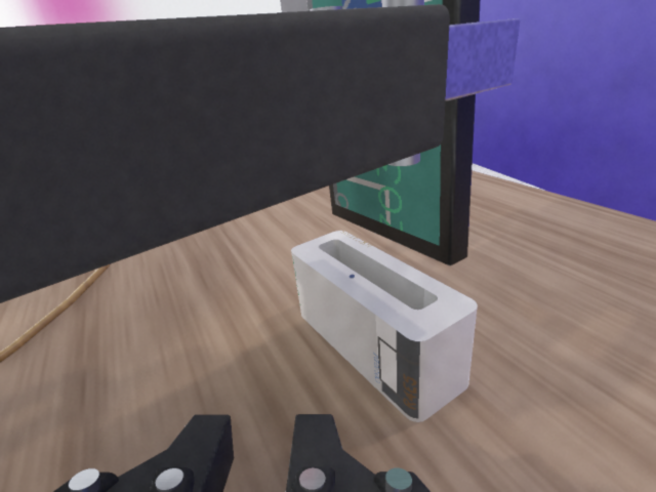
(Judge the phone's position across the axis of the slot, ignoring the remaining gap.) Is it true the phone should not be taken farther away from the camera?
No

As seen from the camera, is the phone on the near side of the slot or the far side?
near

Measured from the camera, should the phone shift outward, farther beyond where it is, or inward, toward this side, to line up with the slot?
Outward

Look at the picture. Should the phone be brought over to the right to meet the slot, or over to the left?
left

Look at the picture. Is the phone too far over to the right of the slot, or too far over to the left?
right

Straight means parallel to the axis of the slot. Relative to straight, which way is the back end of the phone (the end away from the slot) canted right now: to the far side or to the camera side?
Far side

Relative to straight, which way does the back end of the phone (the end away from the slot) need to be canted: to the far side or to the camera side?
Camera side

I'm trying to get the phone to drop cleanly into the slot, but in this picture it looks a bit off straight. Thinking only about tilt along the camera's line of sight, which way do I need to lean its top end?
Toward the camera
